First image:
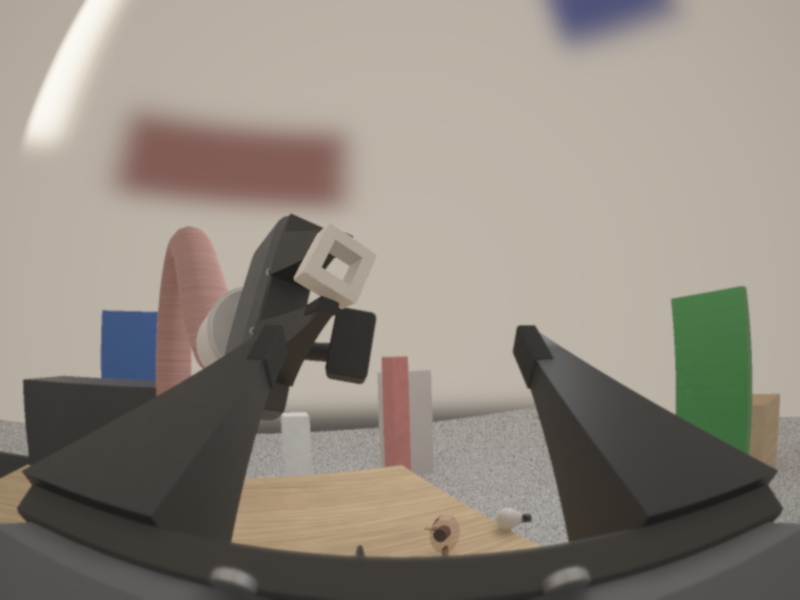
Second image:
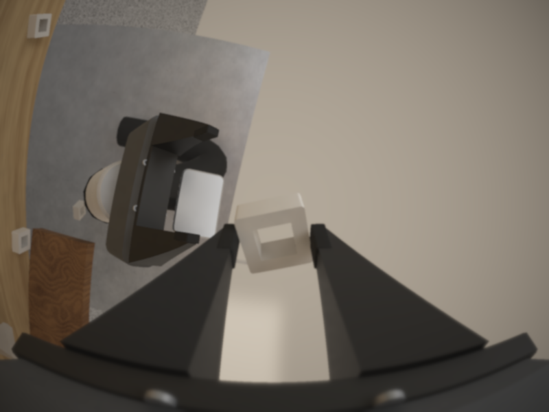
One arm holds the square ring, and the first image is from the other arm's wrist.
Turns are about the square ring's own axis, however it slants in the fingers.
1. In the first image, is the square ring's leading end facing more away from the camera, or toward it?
Toward
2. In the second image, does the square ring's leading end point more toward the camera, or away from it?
Away
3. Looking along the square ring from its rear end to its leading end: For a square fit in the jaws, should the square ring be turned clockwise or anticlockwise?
Clockwise
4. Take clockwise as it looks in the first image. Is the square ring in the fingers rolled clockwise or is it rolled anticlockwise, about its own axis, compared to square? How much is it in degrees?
12° clockwise
